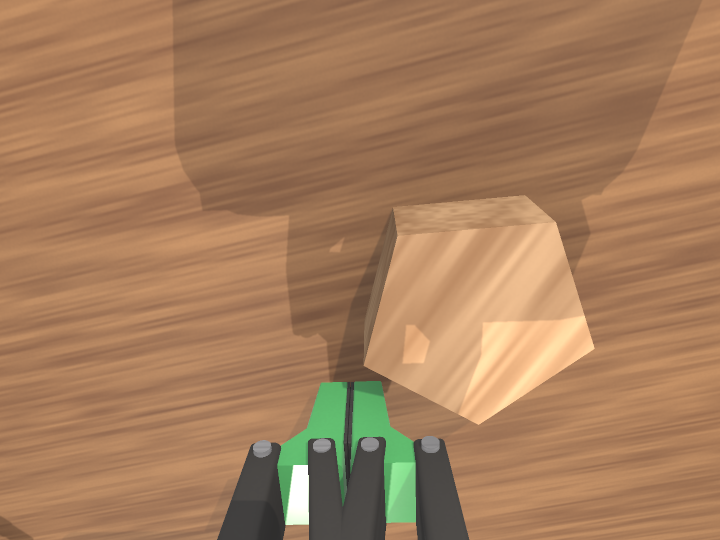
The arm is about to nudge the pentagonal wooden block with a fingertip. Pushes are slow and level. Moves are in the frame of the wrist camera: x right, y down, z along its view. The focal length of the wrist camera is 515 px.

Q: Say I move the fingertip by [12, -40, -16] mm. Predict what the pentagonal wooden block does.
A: It slides, and turns clockwise by about 40° (seen from above).
